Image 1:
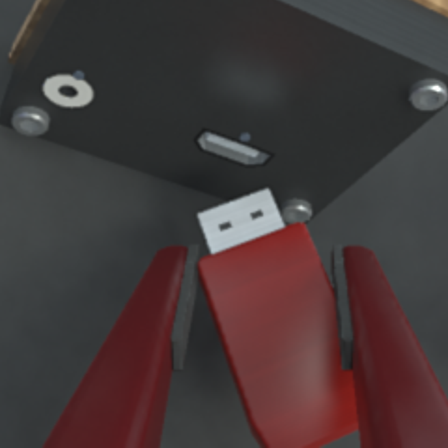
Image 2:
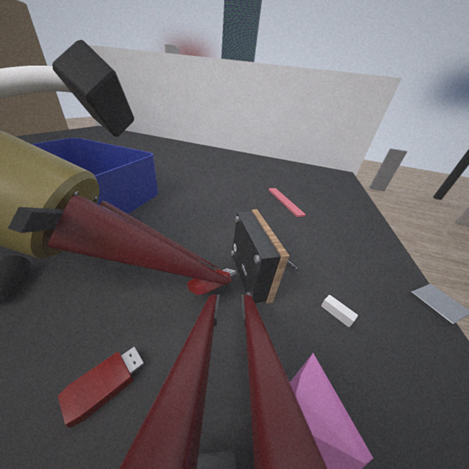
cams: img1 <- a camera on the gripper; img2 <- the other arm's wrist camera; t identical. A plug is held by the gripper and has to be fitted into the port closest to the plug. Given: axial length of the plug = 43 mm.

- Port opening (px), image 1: (232, 150)
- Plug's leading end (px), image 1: (233, 205)
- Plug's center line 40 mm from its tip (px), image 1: (318, 423)
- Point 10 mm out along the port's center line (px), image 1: (229, 193)
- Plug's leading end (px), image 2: (231, 271)
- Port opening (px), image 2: (244, 270)
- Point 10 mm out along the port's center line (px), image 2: (234, 271)
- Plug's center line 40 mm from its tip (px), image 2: (195, 287)
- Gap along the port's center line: 13 mm
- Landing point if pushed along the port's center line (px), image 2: (244, 270)
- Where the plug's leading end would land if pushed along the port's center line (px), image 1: (237, 149)
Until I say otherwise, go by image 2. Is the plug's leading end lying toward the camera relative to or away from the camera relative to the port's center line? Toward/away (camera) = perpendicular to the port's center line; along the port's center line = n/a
Toward
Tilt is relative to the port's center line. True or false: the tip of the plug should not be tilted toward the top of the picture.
True
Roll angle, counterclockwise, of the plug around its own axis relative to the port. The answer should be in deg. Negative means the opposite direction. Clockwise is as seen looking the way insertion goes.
31
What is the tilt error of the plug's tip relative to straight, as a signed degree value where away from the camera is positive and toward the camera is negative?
+20°
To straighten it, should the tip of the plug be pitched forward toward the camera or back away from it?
The tip should be pitched forward toward the camera.
